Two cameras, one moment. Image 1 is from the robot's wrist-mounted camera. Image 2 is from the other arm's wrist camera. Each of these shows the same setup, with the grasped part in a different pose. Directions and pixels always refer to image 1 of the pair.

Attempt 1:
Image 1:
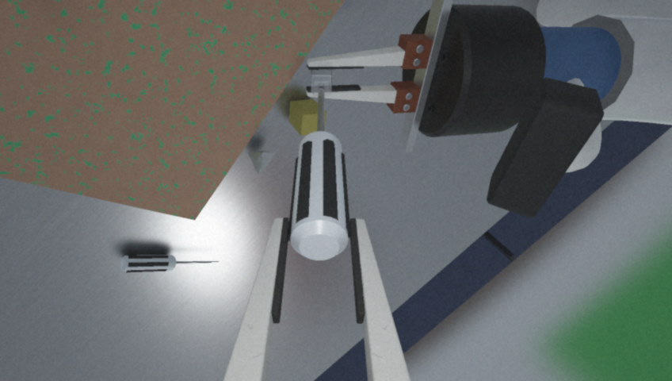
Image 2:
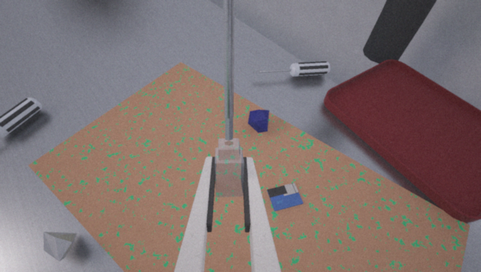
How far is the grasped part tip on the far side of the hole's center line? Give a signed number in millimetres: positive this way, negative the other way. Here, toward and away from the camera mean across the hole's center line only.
0.0

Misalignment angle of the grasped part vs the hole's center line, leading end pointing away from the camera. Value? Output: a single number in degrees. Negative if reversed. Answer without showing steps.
0

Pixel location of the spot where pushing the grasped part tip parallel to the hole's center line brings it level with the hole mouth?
(321, 89)

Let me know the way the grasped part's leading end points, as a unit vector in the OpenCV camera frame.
[-0.01, -0.65, 0.76]

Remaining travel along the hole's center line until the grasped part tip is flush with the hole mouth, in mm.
2.0 mm

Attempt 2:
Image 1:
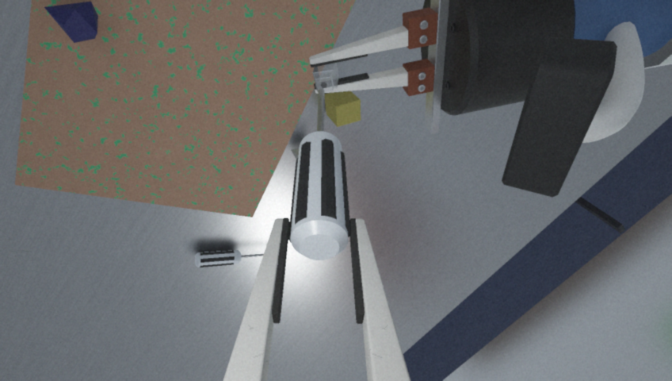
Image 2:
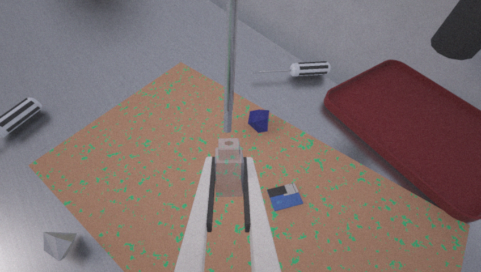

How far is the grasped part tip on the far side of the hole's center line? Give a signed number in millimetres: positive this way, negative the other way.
1.0

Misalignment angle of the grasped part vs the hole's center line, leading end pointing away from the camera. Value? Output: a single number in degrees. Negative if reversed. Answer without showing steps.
4

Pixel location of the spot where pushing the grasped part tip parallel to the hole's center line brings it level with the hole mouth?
(322, 86)

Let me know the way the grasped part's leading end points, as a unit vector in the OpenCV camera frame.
[-0.01, -0.65, 0.76]

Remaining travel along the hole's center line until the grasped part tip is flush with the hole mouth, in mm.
5.1 mm
